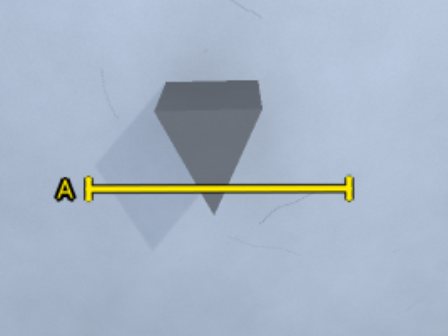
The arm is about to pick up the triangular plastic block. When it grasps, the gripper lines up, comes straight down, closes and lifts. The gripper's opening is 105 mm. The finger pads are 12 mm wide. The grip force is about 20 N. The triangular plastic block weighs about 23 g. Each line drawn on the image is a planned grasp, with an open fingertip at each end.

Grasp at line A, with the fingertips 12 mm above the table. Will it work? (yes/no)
yes
